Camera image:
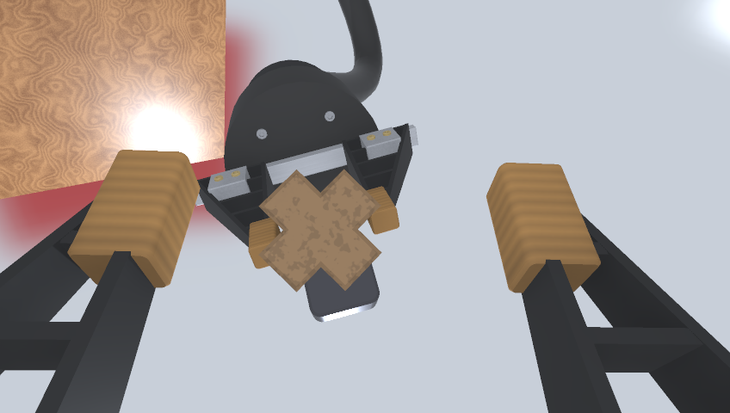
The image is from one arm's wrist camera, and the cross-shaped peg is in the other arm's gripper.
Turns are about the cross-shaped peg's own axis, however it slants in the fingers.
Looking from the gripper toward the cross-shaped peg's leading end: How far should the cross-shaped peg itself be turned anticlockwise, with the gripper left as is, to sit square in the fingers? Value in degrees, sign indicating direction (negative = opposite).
30
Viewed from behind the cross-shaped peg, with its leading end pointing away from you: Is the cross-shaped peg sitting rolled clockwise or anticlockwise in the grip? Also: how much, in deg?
Clockwise, 30°
